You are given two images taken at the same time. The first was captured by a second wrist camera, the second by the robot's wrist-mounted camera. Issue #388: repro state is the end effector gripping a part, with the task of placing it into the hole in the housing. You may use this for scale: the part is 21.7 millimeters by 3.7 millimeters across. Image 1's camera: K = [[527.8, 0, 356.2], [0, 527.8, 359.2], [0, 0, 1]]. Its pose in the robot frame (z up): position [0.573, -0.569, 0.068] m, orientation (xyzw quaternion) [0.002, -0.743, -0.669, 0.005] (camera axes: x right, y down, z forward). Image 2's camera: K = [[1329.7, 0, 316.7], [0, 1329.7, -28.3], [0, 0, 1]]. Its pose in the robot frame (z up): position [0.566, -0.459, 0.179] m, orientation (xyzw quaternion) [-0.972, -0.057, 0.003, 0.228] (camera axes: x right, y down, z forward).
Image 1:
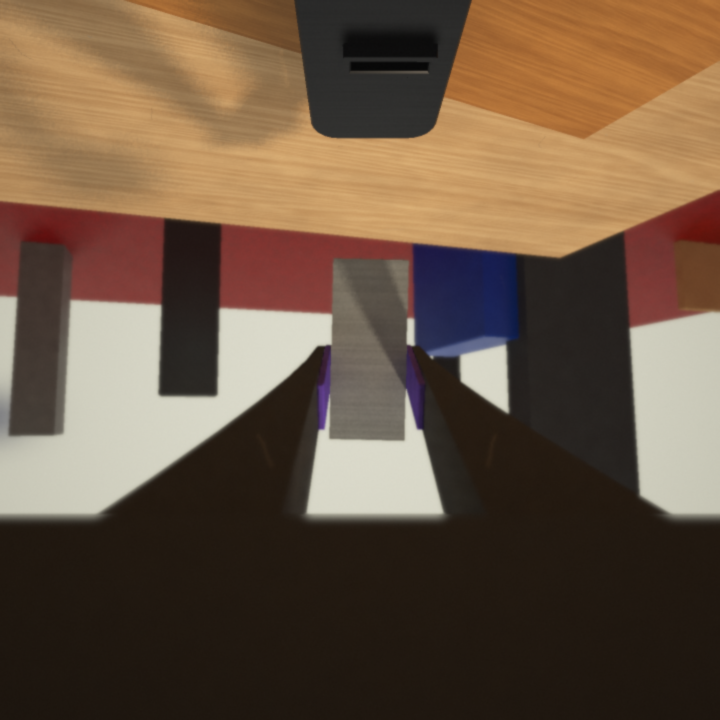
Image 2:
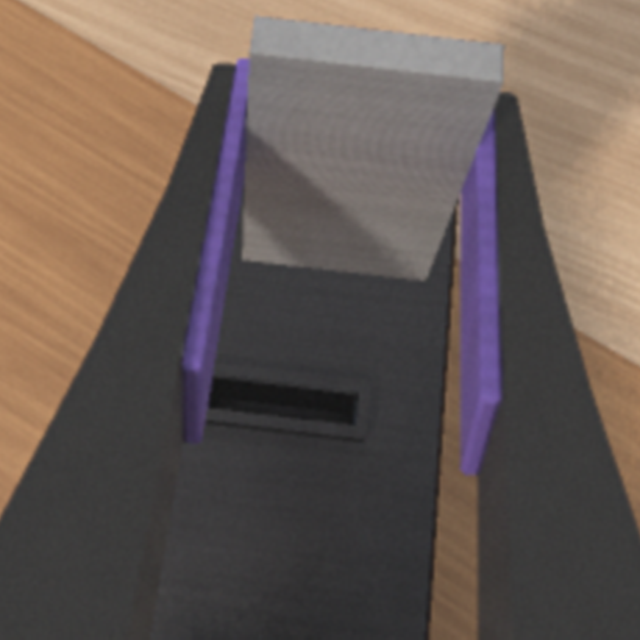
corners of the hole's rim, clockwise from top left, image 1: (350, 62), (429, 62), (427, 72), (350, 72)
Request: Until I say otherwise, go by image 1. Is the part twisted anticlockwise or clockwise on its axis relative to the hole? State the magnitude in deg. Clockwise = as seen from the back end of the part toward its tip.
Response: 1° anticlockwise
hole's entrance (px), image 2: (281, 399)
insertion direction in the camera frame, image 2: [-0.02, 0.44, 0.90]
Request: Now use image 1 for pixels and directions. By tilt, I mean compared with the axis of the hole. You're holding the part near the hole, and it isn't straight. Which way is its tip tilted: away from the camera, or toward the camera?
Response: toward
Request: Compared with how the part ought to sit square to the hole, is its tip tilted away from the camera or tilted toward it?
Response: Toward it
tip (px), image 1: (370, 260)
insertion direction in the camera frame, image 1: [-0.01, -0.99, 0.11]
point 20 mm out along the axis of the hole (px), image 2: (281, 376)
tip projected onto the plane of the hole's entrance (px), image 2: (324, 343)
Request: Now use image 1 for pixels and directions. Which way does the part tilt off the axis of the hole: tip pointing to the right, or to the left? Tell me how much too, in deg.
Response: 2° right
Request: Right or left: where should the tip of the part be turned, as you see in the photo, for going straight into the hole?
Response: left
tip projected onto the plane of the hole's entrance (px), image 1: (369, 87)
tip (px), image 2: (335, 255)
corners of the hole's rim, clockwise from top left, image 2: (211, 376), (356, 393), (353, 422), (207, 405)
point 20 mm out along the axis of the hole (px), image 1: (390, 134)
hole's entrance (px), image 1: (389, 67)
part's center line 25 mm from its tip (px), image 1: (368, 345)
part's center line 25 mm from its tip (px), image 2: (352, 172)
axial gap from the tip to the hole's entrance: 53.5 mm
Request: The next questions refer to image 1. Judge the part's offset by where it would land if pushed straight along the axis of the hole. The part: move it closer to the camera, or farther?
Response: Closer
